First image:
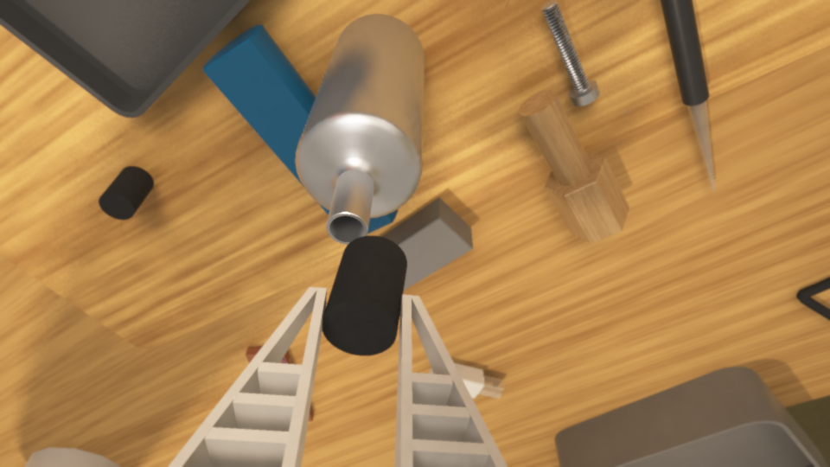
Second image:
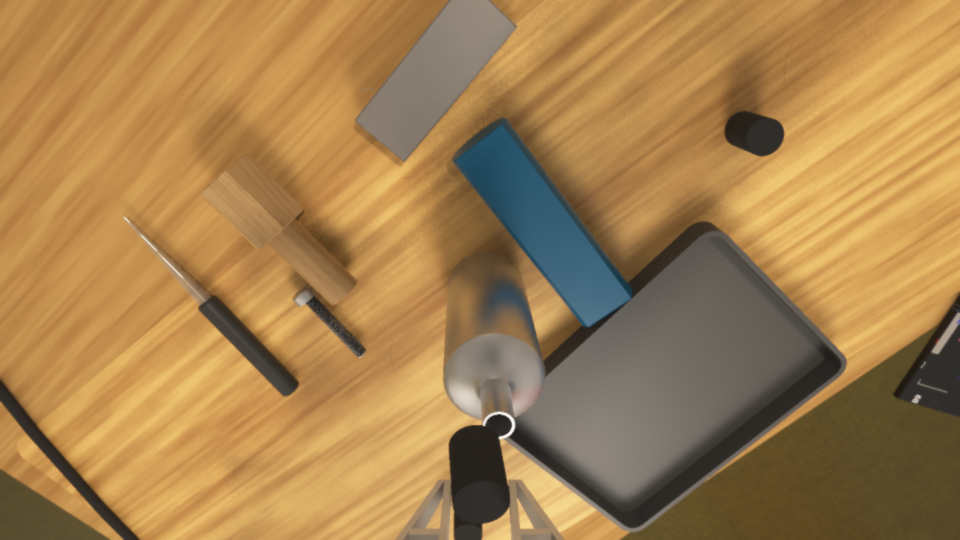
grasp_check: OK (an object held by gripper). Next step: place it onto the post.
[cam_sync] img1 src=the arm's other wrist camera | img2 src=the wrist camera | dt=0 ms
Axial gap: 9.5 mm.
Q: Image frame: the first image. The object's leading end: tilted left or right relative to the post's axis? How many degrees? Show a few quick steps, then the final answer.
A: Leading end at (374, 261)
20 mm back along its center line: (360, 323)
If it were straight, that would be at (366, 329)
The difference has a component of 7.3 px left
At about 5.02 px/mm, that's 7.3 / 5.02 = 1.5 mm
Its tail end leans asin(1.5 / 20) = 4° that way, so its leading end points right
Final answer: Right, 4°
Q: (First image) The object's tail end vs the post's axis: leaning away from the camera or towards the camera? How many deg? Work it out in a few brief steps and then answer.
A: If it were straight, the object would be seen about 43° from end-on
It's seen about 40° from end-on
Its tail end leans 43 - 40 = 3° towards the camera, so its leading end points away from the camera
Final answer: Towards, 3°
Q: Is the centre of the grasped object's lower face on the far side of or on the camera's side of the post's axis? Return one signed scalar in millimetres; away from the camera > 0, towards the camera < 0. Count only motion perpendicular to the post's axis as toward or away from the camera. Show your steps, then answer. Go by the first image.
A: The first image: leading end at (374, 261), post at (346, 229)
The second image: leading end at (474, 444), post at (498, 425)
Let g be the gap along the axis, d the offset away from the first image's camera, and s the offset to the right in the first image
s ≈ 7.7 mm
In the first image it looks 6.0 mm out along the axis: 0.65 g + 0.76 d - 0.04 s = 6.0
In the second image it looks 4.6 mm out along the axis: 0.59 g - 0.8 d - 0.12 s = 4.6
Solving: g = 9.5 mm, d = 0.1 mm
Final answer: +0.1
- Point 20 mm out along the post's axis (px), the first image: (335, 289)
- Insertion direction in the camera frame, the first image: [0.02, -0.64, 0.77]
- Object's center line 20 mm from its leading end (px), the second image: (481, 498)
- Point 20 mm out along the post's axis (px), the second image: (502, 470)
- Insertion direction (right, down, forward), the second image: [-0.03, -0.37, 0.93]
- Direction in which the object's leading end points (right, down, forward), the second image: [-0.10, -0.43, 0.90]
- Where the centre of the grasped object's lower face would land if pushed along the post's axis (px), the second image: (473, 424)
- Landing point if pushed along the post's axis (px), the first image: (378, 234)
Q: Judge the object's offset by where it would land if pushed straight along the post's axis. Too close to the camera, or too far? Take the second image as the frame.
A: Too close.
